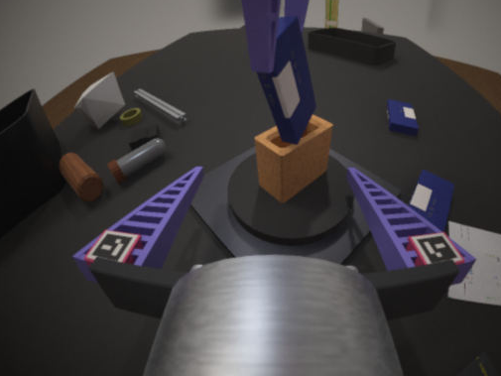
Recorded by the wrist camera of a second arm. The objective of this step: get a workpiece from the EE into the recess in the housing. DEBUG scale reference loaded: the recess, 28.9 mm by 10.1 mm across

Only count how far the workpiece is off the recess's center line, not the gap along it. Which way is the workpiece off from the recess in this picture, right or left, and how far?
Right, 2 mm
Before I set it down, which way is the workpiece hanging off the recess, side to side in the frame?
Right
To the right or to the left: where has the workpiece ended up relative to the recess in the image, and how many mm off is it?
To the right, 2 mm
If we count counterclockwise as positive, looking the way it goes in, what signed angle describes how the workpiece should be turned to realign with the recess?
-20°
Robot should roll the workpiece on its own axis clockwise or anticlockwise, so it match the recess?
clockwise
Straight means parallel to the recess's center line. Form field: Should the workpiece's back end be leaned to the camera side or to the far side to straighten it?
The back end should be leaned 14° to the far side.
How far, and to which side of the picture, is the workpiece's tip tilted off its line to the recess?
12° to the right
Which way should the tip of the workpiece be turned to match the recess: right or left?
Left
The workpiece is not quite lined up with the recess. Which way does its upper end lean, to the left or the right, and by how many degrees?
To the left, 12°
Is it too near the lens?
Yes
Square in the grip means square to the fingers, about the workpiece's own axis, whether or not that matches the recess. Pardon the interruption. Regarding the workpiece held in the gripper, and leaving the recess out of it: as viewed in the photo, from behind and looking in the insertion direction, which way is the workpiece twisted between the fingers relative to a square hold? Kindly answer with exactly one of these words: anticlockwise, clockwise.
clockwise
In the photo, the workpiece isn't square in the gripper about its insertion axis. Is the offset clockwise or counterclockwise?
Clockwise
